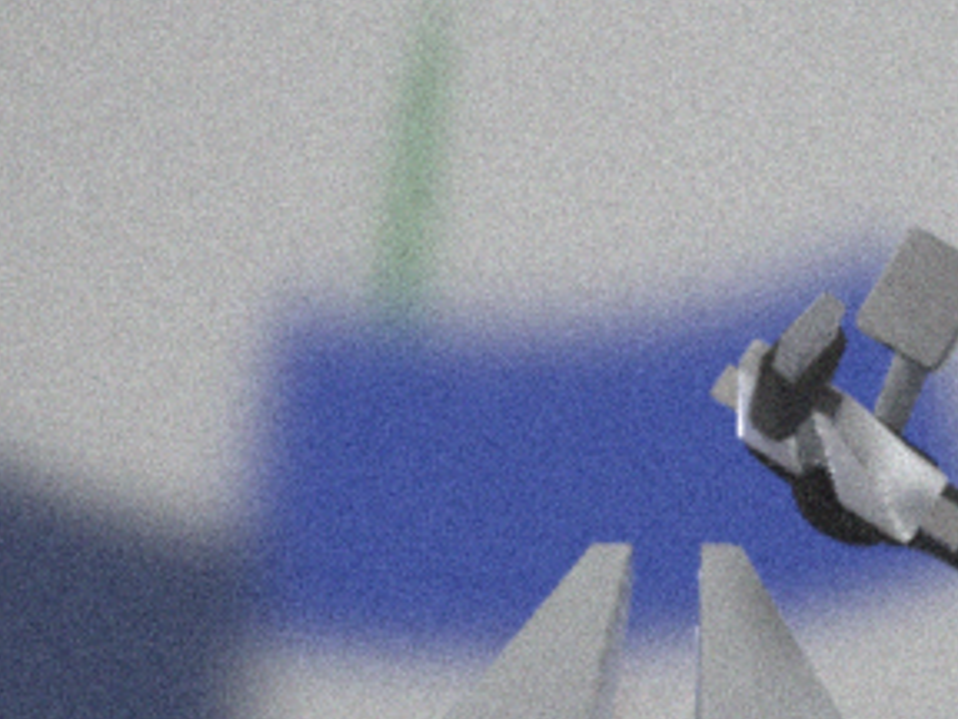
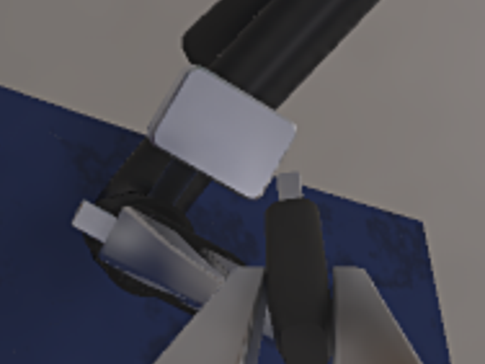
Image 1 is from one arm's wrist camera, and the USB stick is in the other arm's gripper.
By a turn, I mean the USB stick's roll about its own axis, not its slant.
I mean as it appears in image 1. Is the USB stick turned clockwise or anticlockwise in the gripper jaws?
Clockwise
